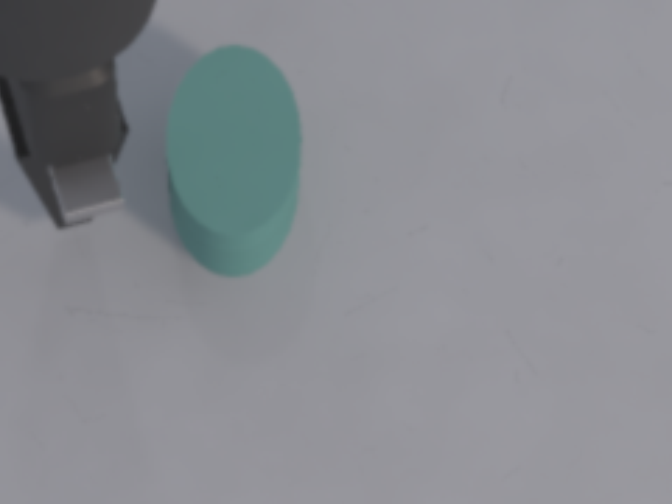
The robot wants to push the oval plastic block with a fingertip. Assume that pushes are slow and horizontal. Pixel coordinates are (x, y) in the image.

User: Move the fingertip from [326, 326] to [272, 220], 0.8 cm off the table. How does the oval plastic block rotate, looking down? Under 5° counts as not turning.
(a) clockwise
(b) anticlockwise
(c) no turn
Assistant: c
